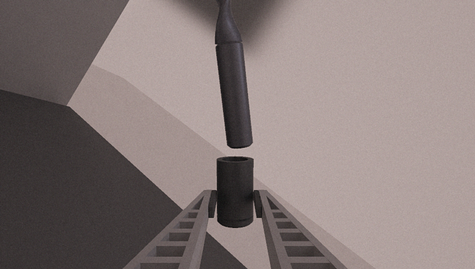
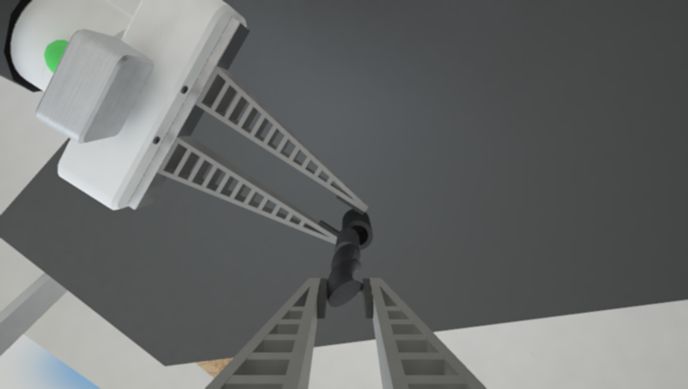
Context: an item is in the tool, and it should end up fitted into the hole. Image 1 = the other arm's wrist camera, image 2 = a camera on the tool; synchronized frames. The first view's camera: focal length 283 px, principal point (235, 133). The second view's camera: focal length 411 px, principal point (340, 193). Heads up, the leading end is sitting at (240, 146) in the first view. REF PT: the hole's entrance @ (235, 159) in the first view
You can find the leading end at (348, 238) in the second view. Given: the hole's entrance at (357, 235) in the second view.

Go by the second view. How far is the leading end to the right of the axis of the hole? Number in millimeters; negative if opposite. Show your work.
Leading end at (348, 238), hole at (357, 235)
Gap along the axis ≈ 7.1 mm
Pushed straight in, it lands at (347, 234)
Its miss has a component of 9.4 px to the left
Scale that way ≈ 1.69 px/mm
Offset = 9.4 / 1.69 = 5.6 mm
Answer: -5.6
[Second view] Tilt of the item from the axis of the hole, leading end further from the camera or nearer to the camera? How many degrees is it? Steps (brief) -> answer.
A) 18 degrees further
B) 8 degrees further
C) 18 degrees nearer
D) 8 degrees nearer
Leading end at (348, 238)
50 mm back along its center line: (346, 256)
If it were straight, that would be at (349, 272)
The difference has a component of 15.1 px nearer to the camera
At about 2.08 px/mm, that's 15.1 / 2.08 = 7.3 mm
Its back end leans asin(7.3 / 50) = 8° that way, so its leading end points further from the camera
Answer: B
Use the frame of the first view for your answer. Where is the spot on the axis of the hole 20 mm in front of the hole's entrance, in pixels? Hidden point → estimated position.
(235, 118)
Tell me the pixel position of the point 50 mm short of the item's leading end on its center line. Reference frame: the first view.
(228, 36)
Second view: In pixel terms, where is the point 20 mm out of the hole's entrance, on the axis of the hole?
(358, 246)
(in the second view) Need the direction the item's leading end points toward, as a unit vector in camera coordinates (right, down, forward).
[0.03, -0.06, 1.00]
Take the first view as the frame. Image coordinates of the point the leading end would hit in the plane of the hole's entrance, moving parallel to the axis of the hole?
(240, 160)
